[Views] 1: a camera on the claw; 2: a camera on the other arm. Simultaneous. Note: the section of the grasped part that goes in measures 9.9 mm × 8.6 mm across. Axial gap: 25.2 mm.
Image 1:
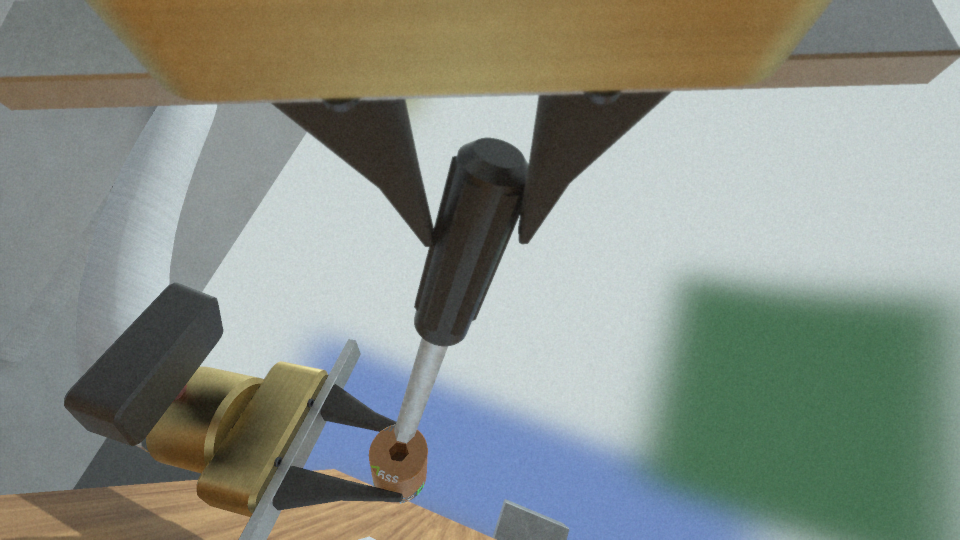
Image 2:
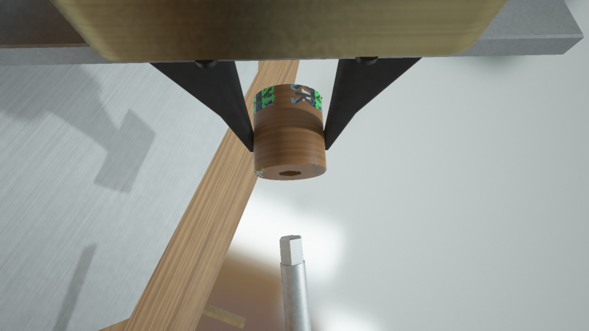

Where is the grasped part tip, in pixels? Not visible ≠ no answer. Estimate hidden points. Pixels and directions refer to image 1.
(404, 433)
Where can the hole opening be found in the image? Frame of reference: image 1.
(398, 451)
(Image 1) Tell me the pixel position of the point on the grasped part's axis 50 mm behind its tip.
(422, 378)
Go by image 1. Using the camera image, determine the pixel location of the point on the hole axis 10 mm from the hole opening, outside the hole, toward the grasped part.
(398, 443)
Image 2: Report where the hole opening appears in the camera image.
(289, 173)
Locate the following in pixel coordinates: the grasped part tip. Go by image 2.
(290, 236)
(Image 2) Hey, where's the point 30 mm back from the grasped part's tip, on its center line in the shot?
(297, 314)
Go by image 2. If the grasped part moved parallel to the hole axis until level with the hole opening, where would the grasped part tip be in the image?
(288, 175)
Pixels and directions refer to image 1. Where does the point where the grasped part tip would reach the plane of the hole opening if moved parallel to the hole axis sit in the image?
(404, 455)
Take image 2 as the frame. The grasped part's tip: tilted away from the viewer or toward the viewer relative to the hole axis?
Toward
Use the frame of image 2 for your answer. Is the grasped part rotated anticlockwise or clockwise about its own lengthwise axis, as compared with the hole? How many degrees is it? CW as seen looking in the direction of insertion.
Clockwise, 2 degrees
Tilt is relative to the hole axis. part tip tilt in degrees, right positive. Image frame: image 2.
-3
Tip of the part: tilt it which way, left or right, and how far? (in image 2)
3° to the right
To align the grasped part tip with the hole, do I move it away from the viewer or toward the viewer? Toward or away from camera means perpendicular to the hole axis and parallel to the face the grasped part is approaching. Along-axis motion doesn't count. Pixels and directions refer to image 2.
Toward
